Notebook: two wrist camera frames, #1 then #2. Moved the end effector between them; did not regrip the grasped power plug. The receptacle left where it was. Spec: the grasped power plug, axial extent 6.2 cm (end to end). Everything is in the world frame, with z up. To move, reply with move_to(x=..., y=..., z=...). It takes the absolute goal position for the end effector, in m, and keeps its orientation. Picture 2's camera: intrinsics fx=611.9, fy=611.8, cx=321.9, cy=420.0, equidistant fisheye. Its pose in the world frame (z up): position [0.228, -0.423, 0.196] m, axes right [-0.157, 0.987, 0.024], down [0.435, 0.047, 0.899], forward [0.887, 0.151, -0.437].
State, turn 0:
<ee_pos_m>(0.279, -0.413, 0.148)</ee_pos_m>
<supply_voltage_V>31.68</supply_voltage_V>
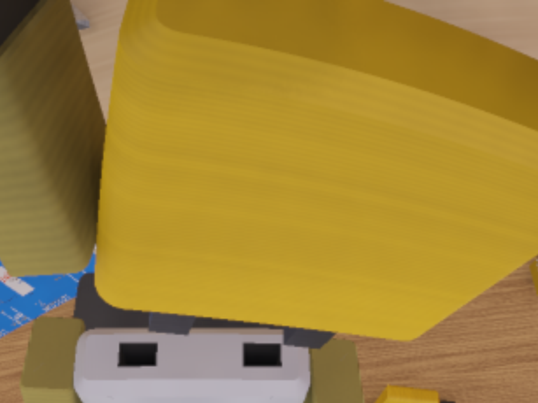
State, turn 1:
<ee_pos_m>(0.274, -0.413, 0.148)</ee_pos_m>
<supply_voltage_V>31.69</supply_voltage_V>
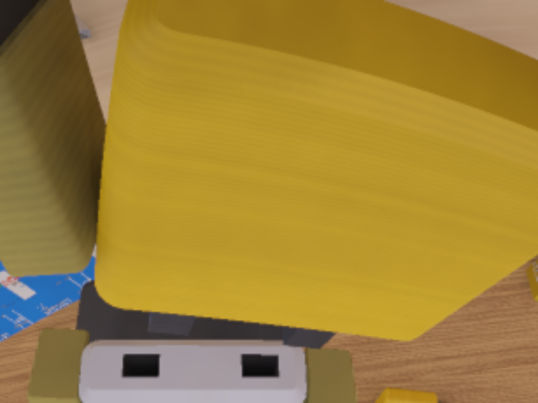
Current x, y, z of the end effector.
(0.274, -0.413, 0.148)

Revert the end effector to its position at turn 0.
move_to(x=0.279, y=-0.413, z=0.148)
